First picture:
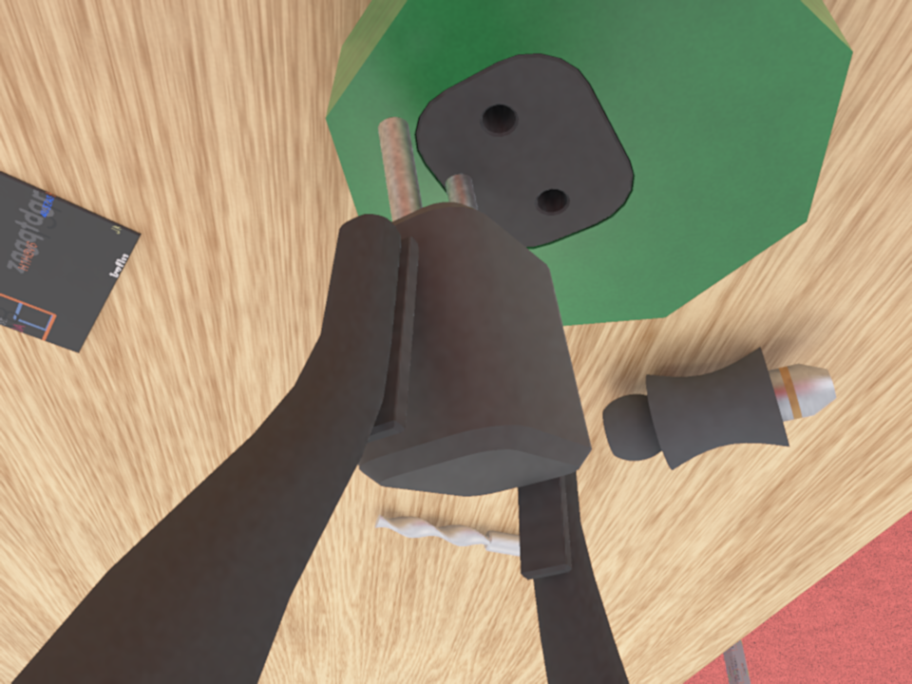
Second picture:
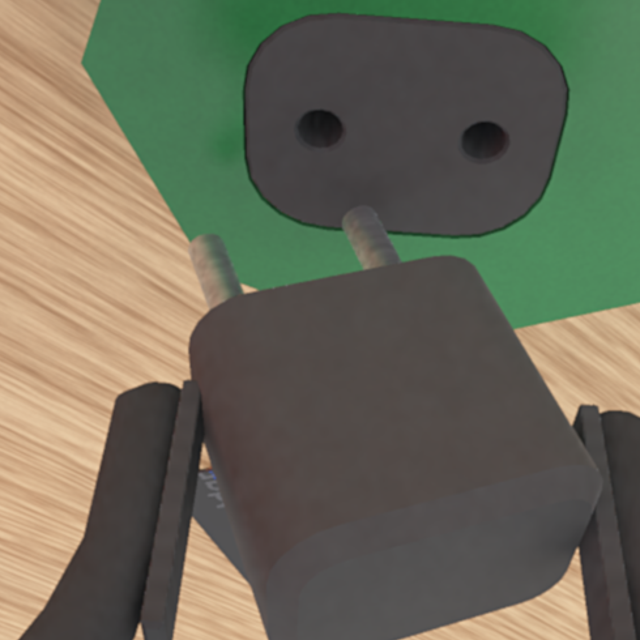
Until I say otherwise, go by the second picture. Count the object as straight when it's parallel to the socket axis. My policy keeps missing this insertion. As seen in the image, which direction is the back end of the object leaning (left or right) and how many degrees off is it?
Right, 21 degrees
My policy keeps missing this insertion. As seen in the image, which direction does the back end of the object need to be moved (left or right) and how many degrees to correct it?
Left, 21 degrees
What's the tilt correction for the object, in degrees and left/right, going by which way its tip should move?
21° right
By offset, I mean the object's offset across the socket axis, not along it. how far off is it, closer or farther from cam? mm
farther, 10.4 mm
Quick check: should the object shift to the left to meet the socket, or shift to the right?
It should shift to the right.
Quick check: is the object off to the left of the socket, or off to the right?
It's off to the left.
